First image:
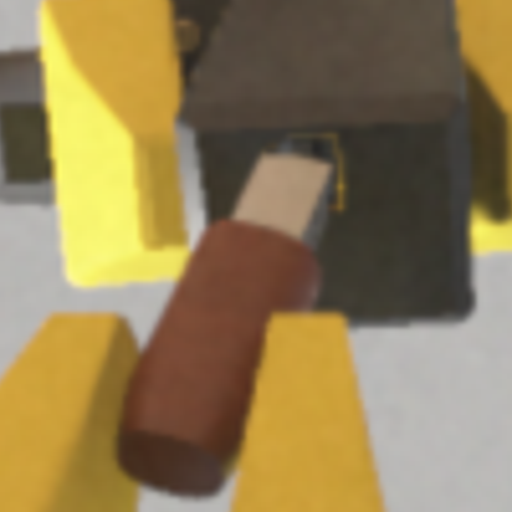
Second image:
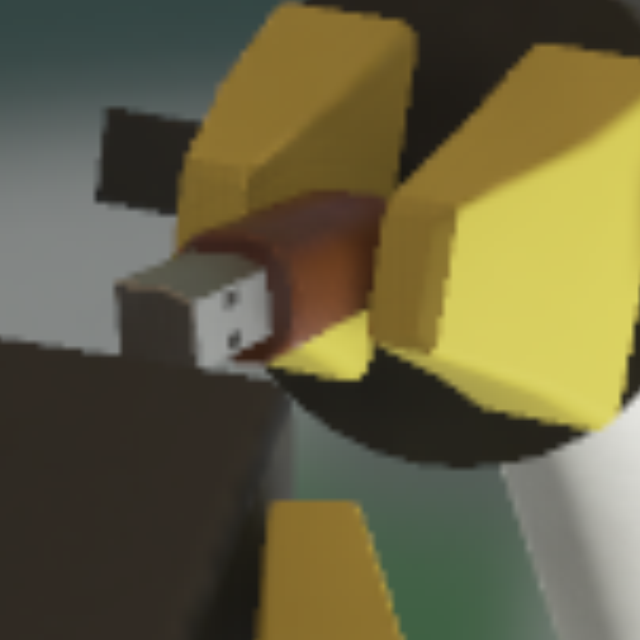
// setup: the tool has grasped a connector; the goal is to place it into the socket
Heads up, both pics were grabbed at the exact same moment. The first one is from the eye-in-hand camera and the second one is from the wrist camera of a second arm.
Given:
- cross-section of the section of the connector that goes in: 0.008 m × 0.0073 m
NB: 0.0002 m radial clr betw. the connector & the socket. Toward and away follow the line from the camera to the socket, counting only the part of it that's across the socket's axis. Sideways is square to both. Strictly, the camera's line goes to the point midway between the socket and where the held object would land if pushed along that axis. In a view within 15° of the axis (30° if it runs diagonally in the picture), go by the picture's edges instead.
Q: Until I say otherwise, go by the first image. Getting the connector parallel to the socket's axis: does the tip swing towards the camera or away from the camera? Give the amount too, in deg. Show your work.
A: If it were straight, the connector would be seen about 23° from end-on
It's seen about 46° from end-on
Its tail end leans 46 - 23 = 23° away from the camera, so its tip points towards the camera
Answer: 23 deg away
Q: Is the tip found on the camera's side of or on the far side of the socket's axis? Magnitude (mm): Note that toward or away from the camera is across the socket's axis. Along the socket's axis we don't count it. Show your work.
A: The first image: tip at [295, 183], socket at [303, 173]
The second image: tip at [156, 334], socket at [126, 416]
Let g be the gap along the axis, d the offset away from the first image's camera, and s the offset to the right in the first image
s ≈ -0.6 mm
In the first image it looks 1.1 mm out along the axis: 0.38 g + 0.93 d = 1.1
In the second image it looks 6.8 mm out along the axis: 0.7 g - 0.56 d - 0.44 s = 6.8
Solving: g = 7.8 mm, d = -2.0 mm
Answer: 2.0 mm to the camera's side
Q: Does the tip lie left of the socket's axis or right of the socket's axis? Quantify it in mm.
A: 0.6 mm left
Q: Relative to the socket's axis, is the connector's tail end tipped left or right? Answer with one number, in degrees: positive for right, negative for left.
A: -9
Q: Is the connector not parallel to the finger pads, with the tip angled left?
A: no
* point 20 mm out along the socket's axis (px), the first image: [288, 250]
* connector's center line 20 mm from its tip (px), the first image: [234, 321]
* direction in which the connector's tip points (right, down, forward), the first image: [0.17, -0.70, 0.70]
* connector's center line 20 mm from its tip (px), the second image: [277, 278]
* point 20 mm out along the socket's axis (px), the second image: [200, 268]
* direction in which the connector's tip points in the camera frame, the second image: [-0.40, 0.31, -0.86]
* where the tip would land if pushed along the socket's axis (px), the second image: [124, 395]
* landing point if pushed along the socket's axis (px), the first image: [301, 156]
